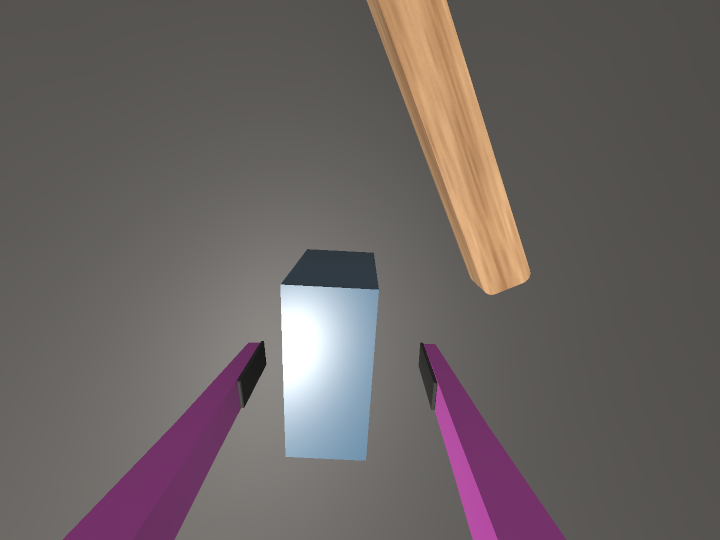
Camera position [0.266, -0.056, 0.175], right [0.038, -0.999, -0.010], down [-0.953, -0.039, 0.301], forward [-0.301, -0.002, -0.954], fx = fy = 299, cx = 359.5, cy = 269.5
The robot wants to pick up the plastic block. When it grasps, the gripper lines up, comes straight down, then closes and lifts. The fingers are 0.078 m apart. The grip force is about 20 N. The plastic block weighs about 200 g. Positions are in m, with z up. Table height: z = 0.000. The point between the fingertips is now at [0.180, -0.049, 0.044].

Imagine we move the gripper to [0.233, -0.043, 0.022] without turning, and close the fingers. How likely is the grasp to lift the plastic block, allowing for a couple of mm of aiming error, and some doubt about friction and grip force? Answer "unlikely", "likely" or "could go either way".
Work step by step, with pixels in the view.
Open fingertips: [261, 240] and [410, 241]
Their height above the table: 0.022 m
Way in: clear.
Between the pads: nothing. They close 0.003 m to the side of it.
Answer: unlikely

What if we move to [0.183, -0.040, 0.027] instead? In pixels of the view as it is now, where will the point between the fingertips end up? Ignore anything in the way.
[328, 330]
